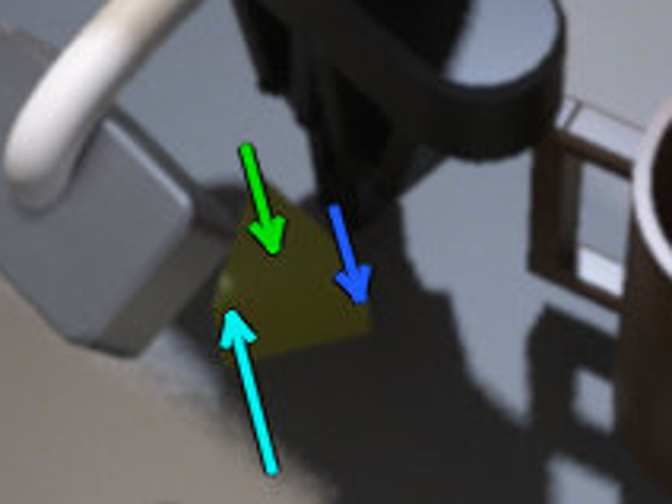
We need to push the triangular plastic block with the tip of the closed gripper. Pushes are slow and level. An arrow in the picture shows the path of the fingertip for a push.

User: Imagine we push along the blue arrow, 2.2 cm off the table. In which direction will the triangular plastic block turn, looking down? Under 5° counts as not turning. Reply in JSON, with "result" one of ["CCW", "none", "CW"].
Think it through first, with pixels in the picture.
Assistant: The push goes from [334, 209] to [359, 297].
In the picture, it goes mostly down.
The center of mass is at [282, 279]. Projected to the push's height, it's at [281, 270].
The push's line passes right of the center of mass.
Pushing down, right of the center of mass, turns it clockwise.
Answer: {"result": "CW"}
